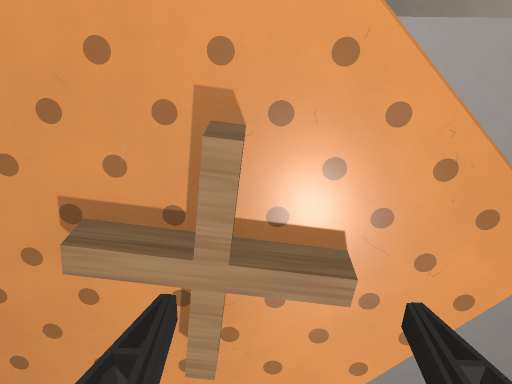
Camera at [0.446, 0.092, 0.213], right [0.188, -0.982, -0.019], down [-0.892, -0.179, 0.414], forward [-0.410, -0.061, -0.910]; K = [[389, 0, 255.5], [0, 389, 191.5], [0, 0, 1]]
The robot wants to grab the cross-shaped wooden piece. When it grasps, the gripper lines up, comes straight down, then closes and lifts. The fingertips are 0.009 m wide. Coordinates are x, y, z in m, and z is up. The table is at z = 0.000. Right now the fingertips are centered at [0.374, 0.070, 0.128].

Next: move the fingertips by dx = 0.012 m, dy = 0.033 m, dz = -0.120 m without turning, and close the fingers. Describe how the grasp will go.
It's held firmly, and lifts cleanly.

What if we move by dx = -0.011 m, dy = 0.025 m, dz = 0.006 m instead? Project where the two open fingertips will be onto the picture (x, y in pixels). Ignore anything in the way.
[78, 338] and [309, 346]

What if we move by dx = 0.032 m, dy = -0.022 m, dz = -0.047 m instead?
[274, 159] and [450, 165]
